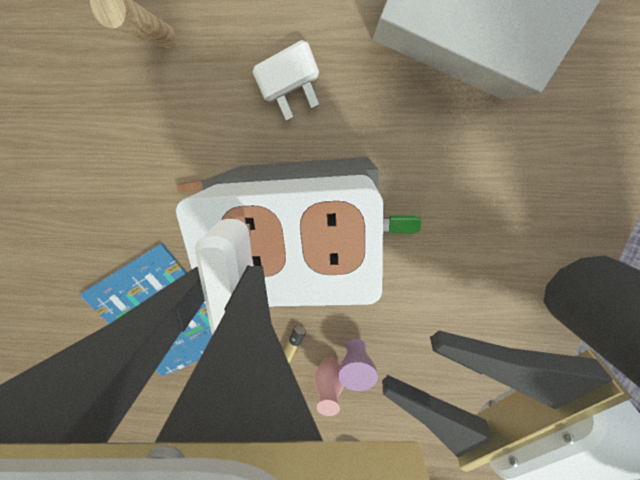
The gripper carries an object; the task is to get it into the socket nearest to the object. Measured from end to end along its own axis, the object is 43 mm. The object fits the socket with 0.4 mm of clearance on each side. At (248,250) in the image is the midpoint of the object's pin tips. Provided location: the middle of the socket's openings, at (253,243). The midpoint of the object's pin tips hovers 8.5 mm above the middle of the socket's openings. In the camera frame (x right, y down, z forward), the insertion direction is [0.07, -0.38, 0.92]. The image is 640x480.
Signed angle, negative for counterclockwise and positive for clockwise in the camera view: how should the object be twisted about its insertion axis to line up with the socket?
-3°
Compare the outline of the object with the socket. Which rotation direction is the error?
Clockwise
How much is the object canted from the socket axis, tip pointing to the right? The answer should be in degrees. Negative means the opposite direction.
-4
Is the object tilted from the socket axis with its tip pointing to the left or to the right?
Left
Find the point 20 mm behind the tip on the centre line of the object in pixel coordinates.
(237,268)
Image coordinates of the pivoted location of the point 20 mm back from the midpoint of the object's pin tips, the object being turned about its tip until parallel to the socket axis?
(234,268)
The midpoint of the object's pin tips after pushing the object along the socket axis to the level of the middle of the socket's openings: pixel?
(253,243)
